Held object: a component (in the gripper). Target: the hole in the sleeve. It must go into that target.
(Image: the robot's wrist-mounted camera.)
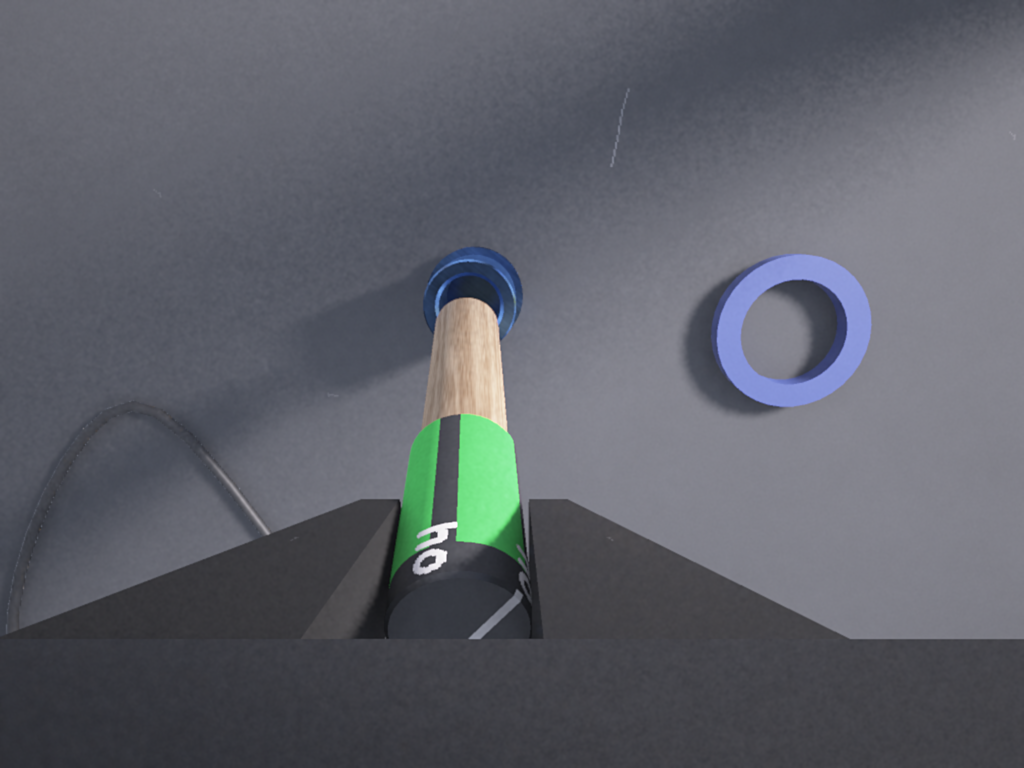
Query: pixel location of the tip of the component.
(466, 327)
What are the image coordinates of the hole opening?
(469, 307)
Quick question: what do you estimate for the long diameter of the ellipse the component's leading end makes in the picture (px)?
62
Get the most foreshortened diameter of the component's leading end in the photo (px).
57
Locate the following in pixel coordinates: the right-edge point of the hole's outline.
(500, 307)
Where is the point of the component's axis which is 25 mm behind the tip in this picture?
(465, 378)
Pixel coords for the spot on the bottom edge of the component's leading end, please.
(467, 355)
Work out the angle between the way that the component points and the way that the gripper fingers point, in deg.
13.9
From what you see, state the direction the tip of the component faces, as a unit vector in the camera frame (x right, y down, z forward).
[-0.05, -0.46, 0.88]
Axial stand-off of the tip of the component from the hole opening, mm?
Hard to tell from nearly end-on: roughly 10 to 26 mm. A side view would settle it.
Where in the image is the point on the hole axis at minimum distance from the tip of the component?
(465, 314)
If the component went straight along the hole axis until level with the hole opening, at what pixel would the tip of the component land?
(470, 319)
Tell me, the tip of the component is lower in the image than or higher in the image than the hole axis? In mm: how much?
3.0 mm lower
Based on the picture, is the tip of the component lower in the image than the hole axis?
yes
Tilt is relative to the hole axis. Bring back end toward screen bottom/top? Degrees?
Toward screen top, 13.6°
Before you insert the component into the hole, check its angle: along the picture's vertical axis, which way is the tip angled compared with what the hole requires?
Up
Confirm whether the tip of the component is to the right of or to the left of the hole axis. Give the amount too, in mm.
0.2 mm right
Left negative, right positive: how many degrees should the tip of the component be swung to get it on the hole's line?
3.0°
